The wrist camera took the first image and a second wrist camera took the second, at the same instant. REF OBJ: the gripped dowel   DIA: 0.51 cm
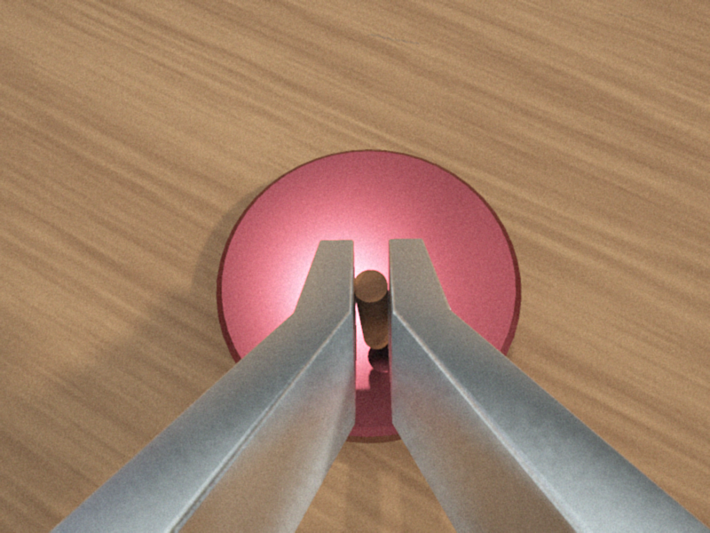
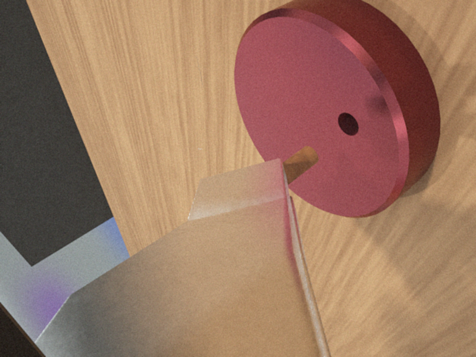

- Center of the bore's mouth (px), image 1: (383, 356)
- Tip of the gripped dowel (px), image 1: (376, 335)
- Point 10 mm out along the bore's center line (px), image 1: (384, 344)
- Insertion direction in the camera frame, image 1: [0.03, 0.37, 0.93]
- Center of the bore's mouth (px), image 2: (348, 124)
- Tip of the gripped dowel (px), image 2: (310, 154)
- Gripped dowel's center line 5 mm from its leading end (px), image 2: (297, 164)
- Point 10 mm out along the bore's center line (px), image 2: (322, 141)
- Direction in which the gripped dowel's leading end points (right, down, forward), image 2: [0.75, -0.53, 0.39]
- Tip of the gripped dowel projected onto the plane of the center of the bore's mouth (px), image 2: (347, 129)
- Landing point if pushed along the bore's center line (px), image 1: (376, 353)

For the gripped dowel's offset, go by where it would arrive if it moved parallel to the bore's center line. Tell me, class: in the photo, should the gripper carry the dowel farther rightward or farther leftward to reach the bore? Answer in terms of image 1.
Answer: It should carry it farther rightward.

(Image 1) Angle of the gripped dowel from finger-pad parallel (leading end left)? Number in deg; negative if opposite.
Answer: -2

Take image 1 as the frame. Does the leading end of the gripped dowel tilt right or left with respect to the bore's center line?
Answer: Right

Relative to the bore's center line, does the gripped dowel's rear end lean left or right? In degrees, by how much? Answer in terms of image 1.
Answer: Left, 2°
